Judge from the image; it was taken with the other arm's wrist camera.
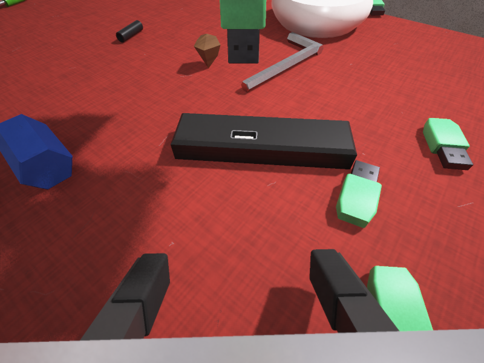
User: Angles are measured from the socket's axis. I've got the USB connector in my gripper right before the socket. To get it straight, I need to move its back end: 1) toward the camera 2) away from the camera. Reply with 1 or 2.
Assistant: 1

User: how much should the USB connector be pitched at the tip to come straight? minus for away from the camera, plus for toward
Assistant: -17°
